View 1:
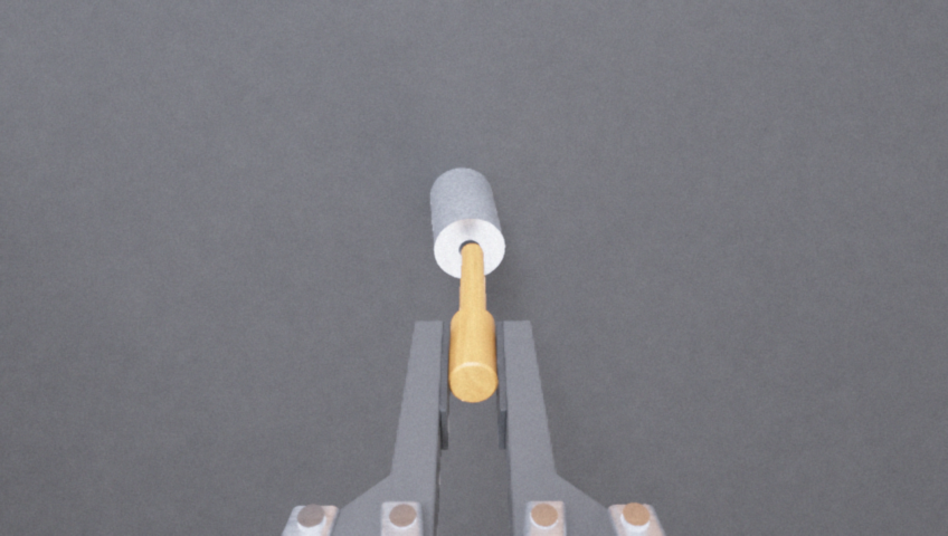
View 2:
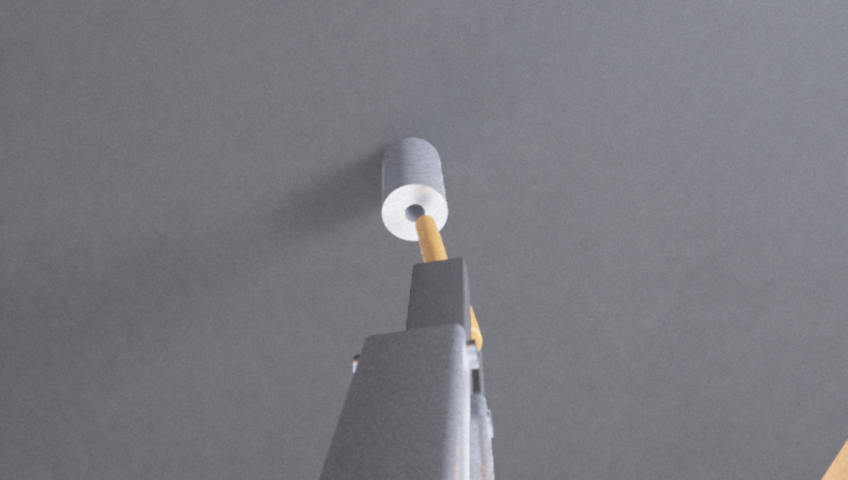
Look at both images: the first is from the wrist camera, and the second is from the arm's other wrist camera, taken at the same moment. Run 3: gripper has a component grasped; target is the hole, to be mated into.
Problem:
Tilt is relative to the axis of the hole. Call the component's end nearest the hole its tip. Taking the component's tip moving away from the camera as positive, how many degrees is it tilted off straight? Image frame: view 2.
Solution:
5.5°

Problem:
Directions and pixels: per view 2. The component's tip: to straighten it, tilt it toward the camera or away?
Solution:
Toward, by 5.5°.

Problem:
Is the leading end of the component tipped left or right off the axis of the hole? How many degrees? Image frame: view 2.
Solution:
left, 4.7 degrees

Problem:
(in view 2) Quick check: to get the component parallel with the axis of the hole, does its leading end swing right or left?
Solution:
right
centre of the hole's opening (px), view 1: (469, 249)
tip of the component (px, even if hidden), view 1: (472, 252)
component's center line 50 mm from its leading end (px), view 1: (473, 353)
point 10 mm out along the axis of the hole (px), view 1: (472, 268)
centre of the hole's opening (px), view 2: (414, 213)
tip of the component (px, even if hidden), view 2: (425, 223)
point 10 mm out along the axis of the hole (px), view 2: (416, 230)
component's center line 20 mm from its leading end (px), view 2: (434, 255)
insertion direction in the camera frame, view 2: [-0.05, -0.56, 0.83]
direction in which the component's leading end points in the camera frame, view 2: [-0.12, -0.47, 0.88]
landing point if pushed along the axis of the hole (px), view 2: (424, 212)
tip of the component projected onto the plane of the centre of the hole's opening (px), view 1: (470, 241)

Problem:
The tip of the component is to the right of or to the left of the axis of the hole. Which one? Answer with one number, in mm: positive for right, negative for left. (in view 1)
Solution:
0.7

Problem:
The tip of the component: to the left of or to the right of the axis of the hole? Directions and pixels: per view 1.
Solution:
right
